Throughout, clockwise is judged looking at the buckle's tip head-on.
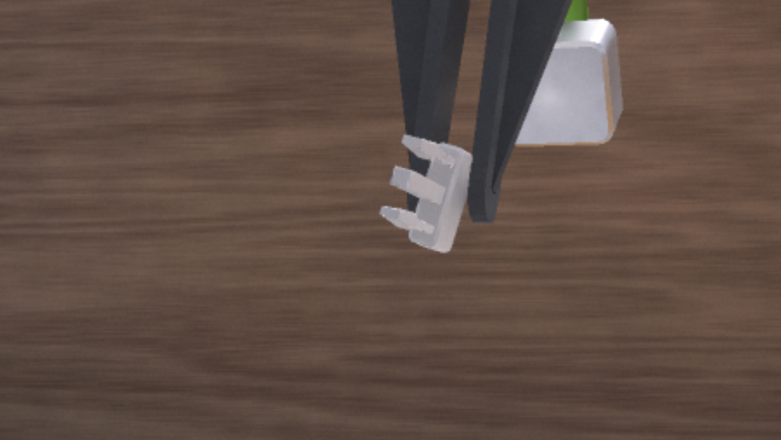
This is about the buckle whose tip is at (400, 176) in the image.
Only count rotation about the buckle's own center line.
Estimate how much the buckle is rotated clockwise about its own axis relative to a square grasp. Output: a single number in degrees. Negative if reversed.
15
